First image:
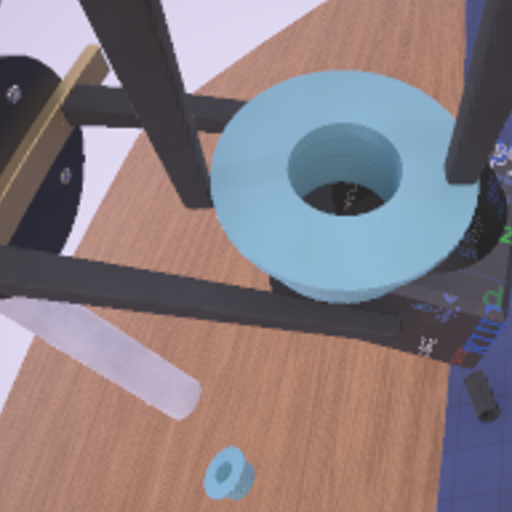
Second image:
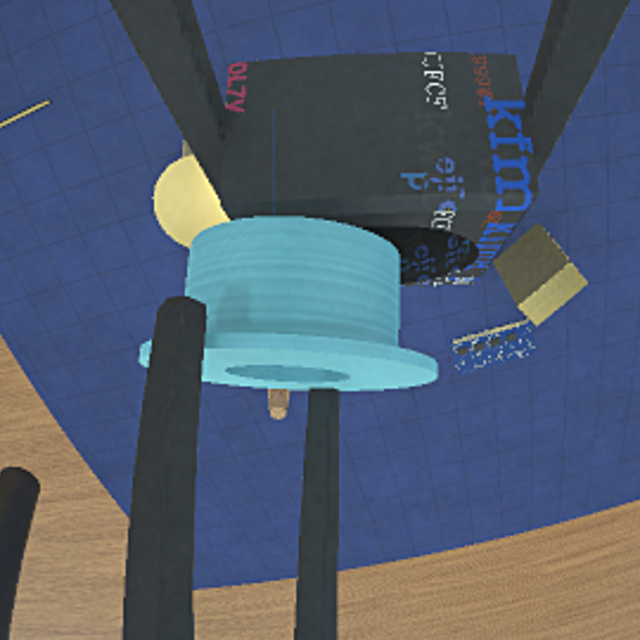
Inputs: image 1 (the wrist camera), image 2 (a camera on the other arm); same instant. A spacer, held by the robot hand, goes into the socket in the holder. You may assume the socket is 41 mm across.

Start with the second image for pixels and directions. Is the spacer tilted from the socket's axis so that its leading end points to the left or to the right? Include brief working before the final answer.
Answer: Leading end at (294, 257)
20 mm back along its center line: (288, 370)
If it were straight, that would be at (296, 371)
The difference has a component of 8.4 px to the left
At about 5.88 px/mm, that's 8.4 / 5.88 = 1.4 mm
Its rear end leans asin(1.4 / 20) = 4° that way, so its leading end points to the right
=> right
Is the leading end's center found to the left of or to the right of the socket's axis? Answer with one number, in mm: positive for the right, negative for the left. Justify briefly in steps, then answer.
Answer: Leading end at (294, 257), socket at (378, 261)
Gap along the axis ≈ 3.3 mm
Pushed straight in, it lands at (294, 240)
Its miss has a component of 82.7 px to the left
Scale that way ≈ 5.27 px/mm
Offset = 82.7 / 5.27 = 15.7 mm
=> -15.7
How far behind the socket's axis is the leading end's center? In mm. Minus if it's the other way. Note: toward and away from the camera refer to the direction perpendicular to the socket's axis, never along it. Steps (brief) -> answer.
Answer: The second image: leading end at (294, 257), socket at (378, 261)
The first image: leading end at (342, 223), socket at (421, 195)
Let g be the gap along the axis, d the offset away from the second image's camera, and s the offset to the right in the second image
s ≈ -15.7 mm
In the second image it looks -1.4 mm out along the axis: 0.96 g + 0.29 d + 0.02 s = -1.4
In the first image it looks -14.3 mm across the axis (right is positive): 1.0 d - 0.01 s = -14.3
Solving: g = 3.2 mm, d = -14.5 mm
=> -14.5
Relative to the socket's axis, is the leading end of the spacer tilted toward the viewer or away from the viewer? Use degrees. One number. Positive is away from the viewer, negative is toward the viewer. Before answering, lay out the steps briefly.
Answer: If it were straight, the spacer would be seen about 73° from end-on
It's seen about 71° from end-on
Its rear end leans 73 - 71 = 2° toward the viewer, so its leading end points away from the viewer
=> 2
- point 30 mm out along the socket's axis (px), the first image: (449, 105)
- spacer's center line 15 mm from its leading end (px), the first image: (344, 184)
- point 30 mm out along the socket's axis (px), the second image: (385, 410)
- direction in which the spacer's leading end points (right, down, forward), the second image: [0.03, -0.98, 0.21]
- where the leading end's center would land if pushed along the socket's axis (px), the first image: (341, 231)
